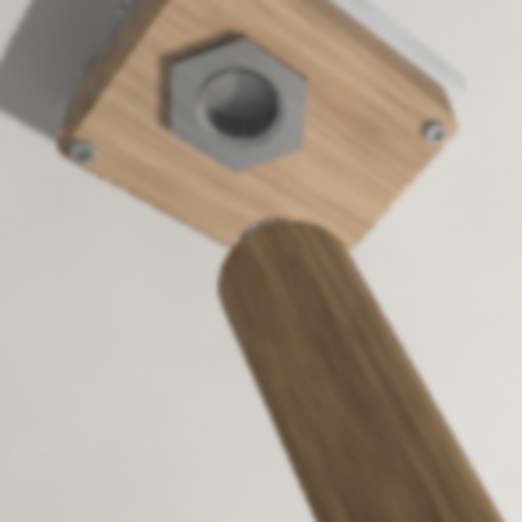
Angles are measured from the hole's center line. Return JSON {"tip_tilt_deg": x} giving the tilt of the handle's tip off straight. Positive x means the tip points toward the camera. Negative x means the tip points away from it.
{"tip_tilt_deg": -8.3}
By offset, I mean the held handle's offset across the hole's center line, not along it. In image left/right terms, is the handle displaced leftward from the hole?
No
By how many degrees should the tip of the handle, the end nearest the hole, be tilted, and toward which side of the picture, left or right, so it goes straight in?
10.6° to the right
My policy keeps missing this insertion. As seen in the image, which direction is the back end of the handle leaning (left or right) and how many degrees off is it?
Right, 10.6 degrees
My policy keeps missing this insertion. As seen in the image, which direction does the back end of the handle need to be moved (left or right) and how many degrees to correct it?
Left, 10.6 degrees
